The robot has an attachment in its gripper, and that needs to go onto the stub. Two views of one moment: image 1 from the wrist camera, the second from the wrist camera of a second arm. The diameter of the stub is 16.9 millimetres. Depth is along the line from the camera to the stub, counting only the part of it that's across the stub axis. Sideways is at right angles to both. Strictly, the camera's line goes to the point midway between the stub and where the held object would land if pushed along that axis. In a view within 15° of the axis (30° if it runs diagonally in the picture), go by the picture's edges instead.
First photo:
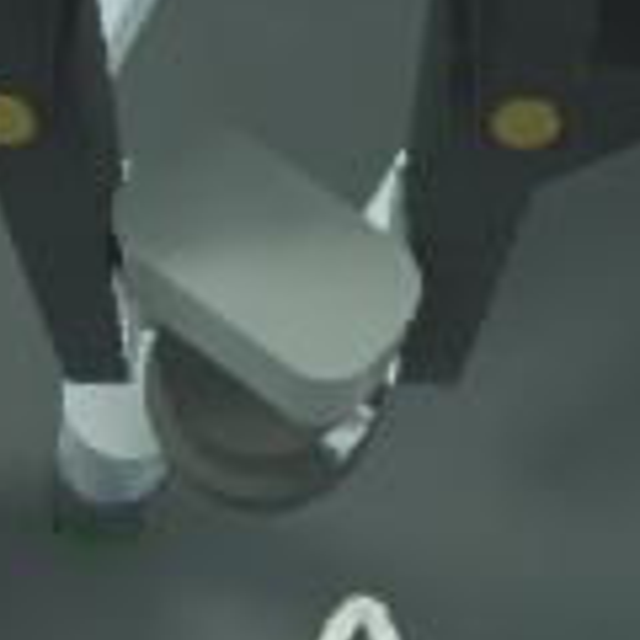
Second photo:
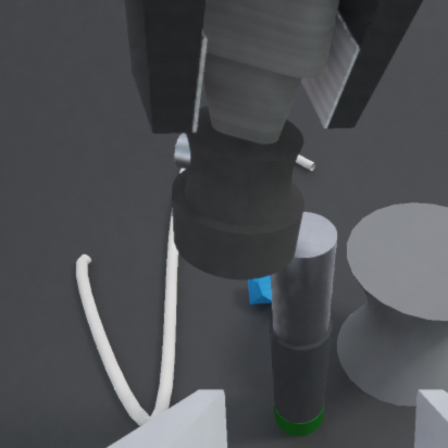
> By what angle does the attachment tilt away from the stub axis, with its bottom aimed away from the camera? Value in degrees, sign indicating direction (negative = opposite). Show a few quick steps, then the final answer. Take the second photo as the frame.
If it were straight, the attachment would be seen about 49° from end-on
It's seen about 53° from end-on
Its upper end leans 53 - 49 = 4° further from the camera, so its bottom points nearer to the camera
=> -4
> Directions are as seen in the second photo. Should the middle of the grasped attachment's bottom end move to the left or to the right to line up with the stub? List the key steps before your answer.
Bottom at (236, 240), stub at (302, 233)
Gap along the axis ≈ 2.5 mm
Pushed straight on, it lands at (237, 248)
Its miss has a component of 66.1 px to the left
Scale that way ≈ 4.2 px/mm
Offset = 66.1 / 4.2 = 15.7 mm
=> Right
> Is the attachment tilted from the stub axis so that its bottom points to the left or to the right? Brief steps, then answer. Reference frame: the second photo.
Bottom at (236, 240)
30 mm back along its center line: (247, 110)
If it were straight, that would be at (220, 113)
The difference has a component of 26.2 px to the right
At about 5.53 px/mm, that's 26.2 / 5.53 = 4.7 mm
Its upper end leans asin(4.7 / 30) = 9° that way, so its bottom points to the left
=> Left
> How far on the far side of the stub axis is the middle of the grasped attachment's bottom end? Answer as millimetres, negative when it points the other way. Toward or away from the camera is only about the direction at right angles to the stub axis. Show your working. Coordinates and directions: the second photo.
The second photo: bottom at (236, 240), stub at (302, 233)
The first photo: bottom at (263, 404), stub at (130, 393)
Let g be the gap along the axis, d the offset away from the second photo's camera, and s the offset to the right in the second photo
s ≈ -15.8 mm
In the second photo it looks -1.8 mm out along the axis: 0.76 g + 0.65 d + 0.06 s = -1.8
In the first photo it looks 3.3 mm out along the axis: 0.25 g - 0.96 d + 0.09 s = 3.3
Solving: g = 2.5 mm, d = -4.3 mm
=> -4.3
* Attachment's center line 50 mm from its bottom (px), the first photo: (265, 273)
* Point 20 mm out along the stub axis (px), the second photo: (304, 160)
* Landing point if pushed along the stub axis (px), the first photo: (260, 408)
